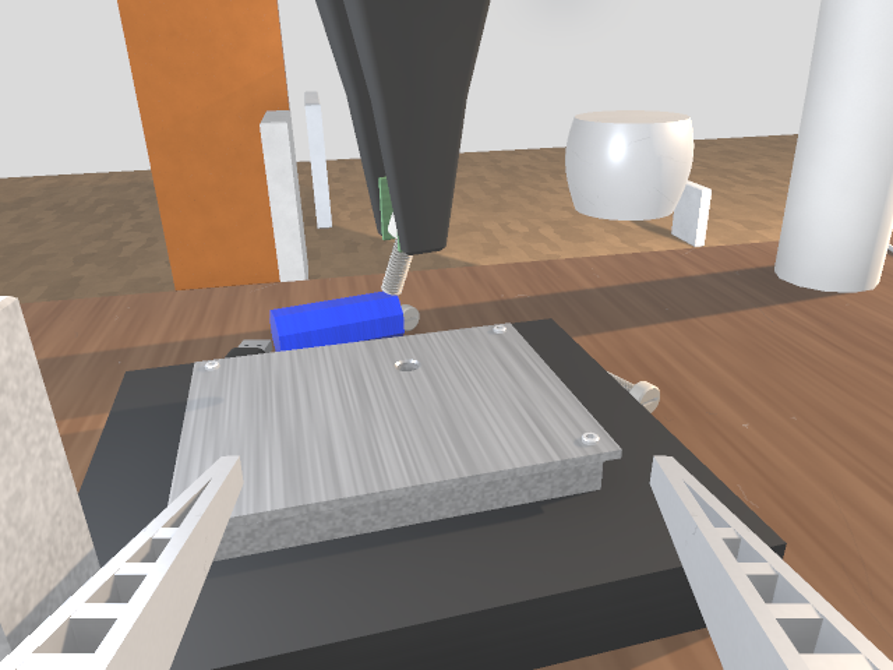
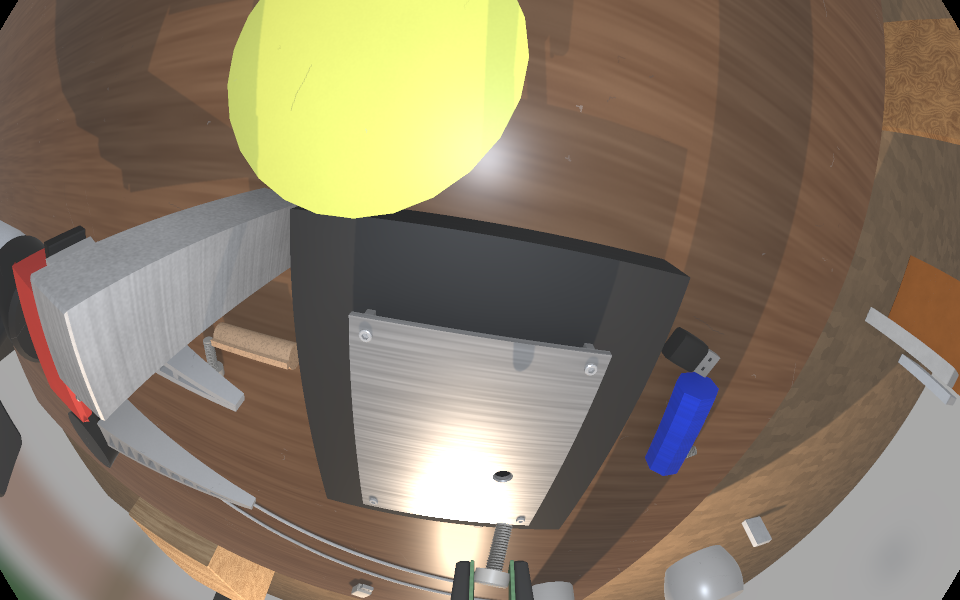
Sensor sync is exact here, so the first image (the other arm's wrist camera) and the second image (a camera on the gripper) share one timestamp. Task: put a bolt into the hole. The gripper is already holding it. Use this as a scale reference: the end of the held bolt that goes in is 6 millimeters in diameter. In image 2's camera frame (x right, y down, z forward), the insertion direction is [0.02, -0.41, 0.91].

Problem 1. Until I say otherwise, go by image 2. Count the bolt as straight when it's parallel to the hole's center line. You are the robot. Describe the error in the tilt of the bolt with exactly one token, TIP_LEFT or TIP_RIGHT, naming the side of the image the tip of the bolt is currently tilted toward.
TIP_RIGHT
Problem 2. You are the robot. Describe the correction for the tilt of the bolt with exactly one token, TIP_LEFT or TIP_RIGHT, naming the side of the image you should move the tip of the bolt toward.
TIP_LEFT
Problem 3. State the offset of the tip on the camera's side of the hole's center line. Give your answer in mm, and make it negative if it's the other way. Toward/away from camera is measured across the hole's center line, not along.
+3.9
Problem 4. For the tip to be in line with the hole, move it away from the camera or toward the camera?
Away
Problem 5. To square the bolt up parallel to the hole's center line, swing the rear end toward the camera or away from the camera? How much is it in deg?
15 deg toward
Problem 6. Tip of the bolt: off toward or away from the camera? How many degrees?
Toward, 15°
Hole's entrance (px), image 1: (407, 365)
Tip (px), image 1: (391, 290)
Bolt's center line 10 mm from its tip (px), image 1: (400, 259)
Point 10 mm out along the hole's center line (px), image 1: (406, 334)
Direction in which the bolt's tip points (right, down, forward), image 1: [-0.30, 0.82, 0.48]
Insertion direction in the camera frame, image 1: [0.02, 0.91, 0.42]
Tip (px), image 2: (504, 524)
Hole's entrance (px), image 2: (502, 476)
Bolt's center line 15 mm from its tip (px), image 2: (494, 565)
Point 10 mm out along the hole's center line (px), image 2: (503, 497)
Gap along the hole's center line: 24.4 mm
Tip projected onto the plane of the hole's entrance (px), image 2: (502, 471)
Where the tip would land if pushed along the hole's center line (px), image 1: (395, 368)
